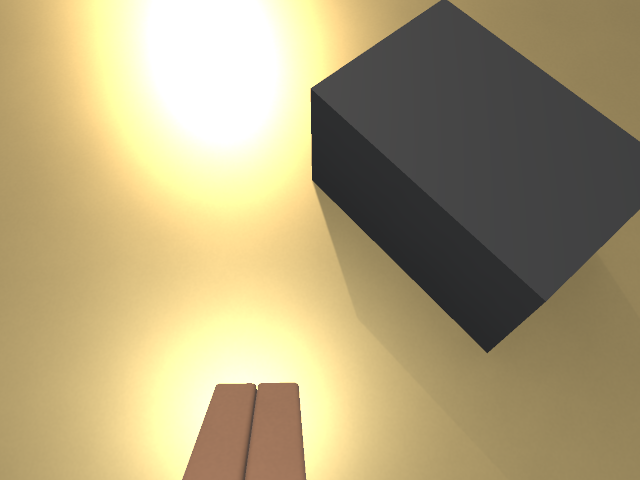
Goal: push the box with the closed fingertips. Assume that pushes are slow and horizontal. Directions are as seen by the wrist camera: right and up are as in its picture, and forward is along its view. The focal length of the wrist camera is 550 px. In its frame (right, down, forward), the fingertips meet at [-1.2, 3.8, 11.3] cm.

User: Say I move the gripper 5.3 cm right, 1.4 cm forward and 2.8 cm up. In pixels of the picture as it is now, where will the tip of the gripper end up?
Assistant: [496, 287]

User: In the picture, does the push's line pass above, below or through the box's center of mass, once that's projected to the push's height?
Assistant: Below it

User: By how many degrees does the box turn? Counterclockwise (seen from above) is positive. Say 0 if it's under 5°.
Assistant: 24

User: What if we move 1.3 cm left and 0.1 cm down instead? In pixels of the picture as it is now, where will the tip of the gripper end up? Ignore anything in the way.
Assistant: [197, 431]
